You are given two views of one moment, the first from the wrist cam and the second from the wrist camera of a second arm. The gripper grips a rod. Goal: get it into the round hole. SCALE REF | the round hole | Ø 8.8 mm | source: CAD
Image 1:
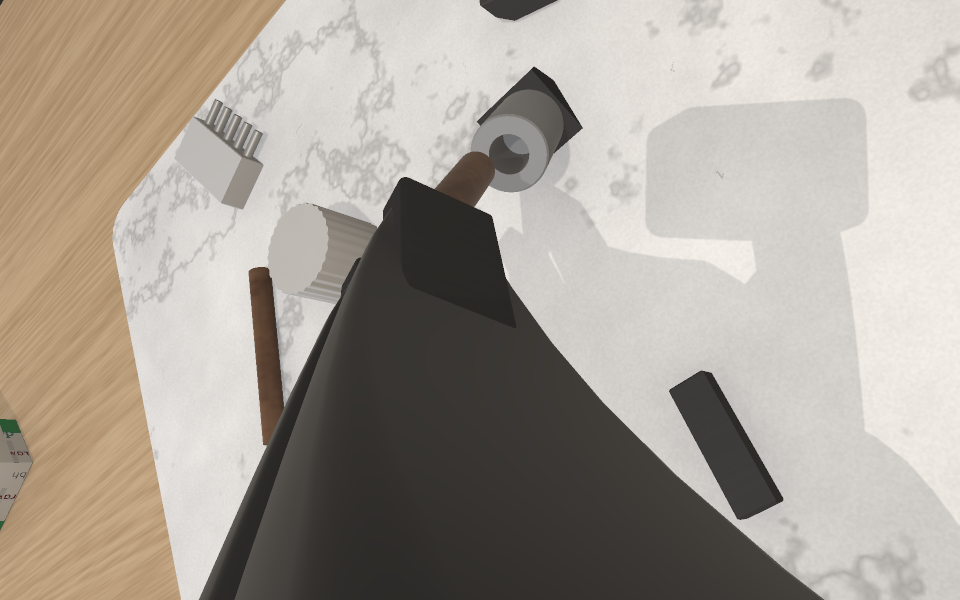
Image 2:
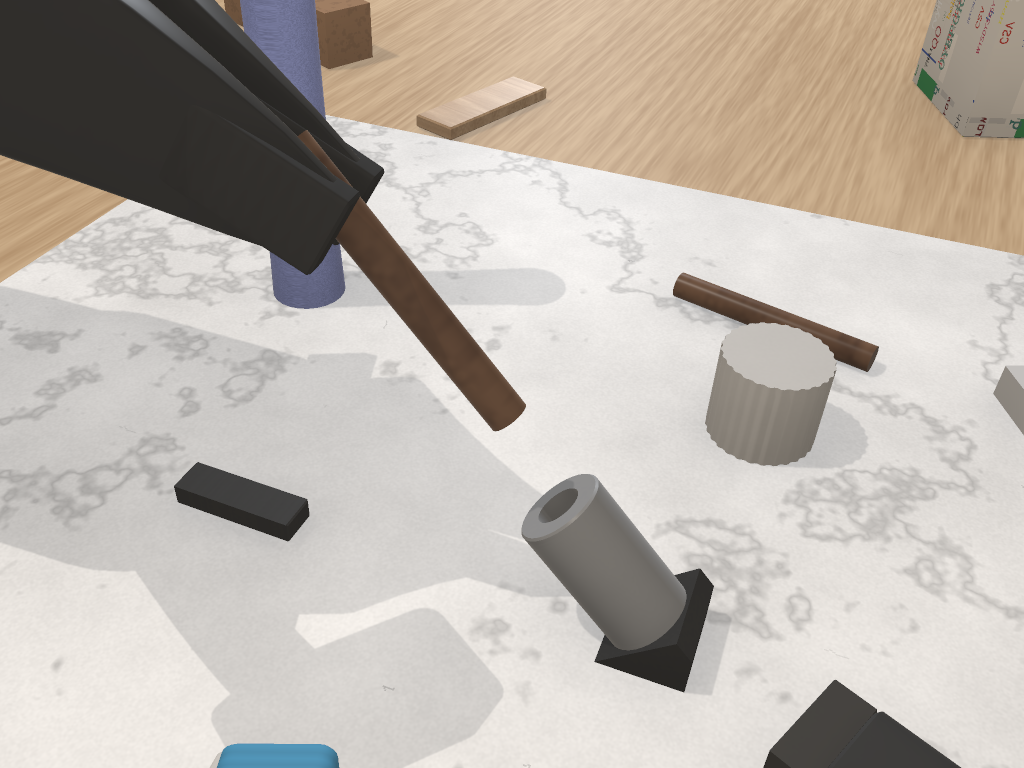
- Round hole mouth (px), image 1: x=508, y=154
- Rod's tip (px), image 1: x=476, y=170
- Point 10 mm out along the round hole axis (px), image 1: x=500, y=167
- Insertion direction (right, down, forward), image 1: [0.21, -0.42, 0.88]
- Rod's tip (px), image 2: x=509, y=417
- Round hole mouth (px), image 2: x=558, y=505
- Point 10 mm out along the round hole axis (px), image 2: x=525, y=464
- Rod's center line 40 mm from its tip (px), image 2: x=359, y=232
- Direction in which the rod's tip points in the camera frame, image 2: [0.60, 0.75, 0.29]
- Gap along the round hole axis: 19.3 mm
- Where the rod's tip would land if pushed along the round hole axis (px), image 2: x=573, y=497
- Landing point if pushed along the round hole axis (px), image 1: x=495, y=145
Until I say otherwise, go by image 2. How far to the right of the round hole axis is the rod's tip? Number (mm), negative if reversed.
3.1
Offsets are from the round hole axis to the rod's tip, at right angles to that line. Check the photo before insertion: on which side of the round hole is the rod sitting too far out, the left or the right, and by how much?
The right, 3.1 mm
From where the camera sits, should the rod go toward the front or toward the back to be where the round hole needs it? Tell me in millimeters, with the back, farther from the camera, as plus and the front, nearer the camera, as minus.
+1.6 mm
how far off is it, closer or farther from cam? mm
closer, 1.6 mm
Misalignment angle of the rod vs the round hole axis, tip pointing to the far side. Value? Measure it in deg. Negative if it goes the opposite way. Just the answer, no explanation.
0.0
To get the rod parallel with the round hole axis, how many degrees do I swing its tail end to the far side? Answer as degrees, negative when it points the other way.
0.0
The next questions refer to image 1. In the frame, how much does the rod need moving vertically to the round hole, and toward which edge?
1.8 mm, toward the bottom edge
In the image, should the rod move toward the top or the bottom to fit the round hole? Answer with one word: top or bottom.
bottom
